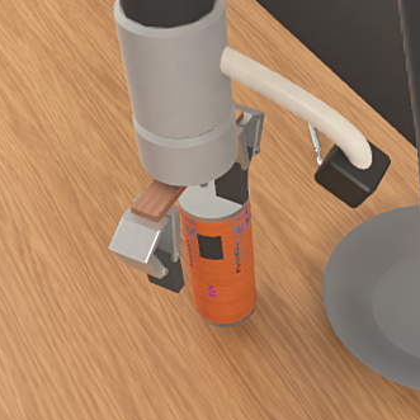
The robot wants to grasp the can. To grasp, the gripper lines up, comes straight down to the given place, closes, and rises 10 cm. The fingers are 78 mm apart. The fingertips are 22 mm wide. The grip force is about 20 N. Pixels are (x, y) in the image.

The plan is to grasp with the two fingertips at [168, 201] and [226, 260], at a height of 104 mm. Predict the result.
It's held firmly, and lifts cleanly.
